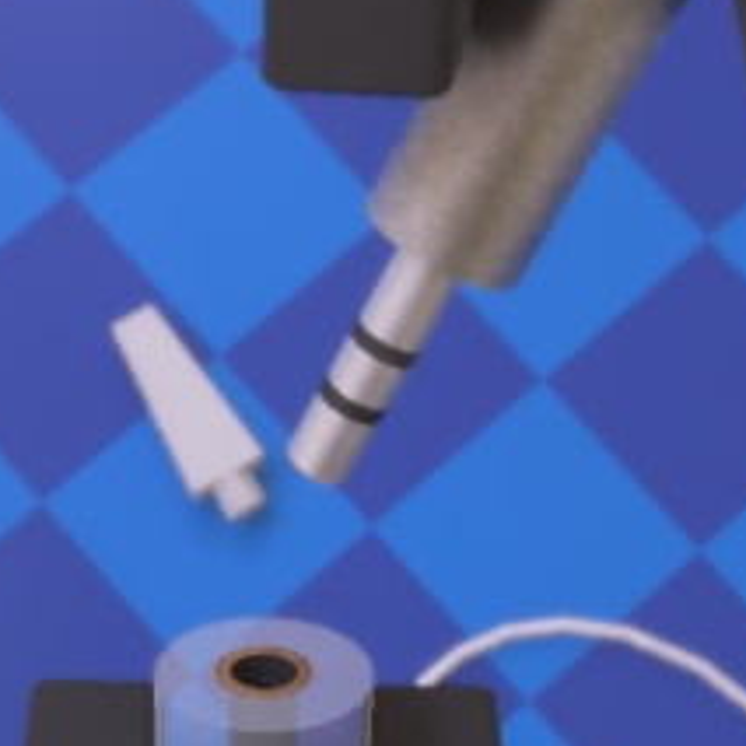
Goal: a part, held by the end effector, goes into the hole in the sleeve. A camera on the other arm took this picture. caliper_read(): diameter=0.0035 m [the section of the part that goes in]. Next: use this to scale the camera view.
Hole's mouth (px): (264, 672)
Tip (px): (313, 470)
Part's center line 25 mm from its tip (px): (557, 39)
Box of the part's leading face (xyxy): [292, 455, 334, 484]
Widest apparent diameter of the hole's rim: 69 px
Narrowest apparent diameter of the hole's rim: 36 px
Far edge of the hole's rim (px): (264, 654)
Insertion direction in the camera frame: [-0.01, 0.88, 0.48]
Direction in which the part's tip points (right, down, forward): [-0.44, 0.77, 0.47]
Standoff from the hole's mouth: 12.5 mm
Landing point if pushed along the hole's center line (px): (307, 676)

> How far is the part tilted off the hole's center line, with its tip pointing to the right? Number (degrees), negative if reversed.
-25

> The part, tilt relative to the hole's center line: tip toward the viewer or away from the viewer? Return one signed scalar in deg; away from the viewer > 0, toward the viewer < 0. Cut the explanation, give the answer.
+3

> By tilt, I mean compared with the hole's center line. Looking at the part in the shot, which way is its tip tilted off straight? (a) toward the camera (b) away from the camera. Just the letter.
b

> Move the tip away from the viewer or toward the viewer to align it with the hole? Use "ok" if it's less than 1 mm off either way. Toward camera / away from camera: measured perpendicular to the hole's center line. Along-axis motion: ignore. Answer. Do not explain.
ok
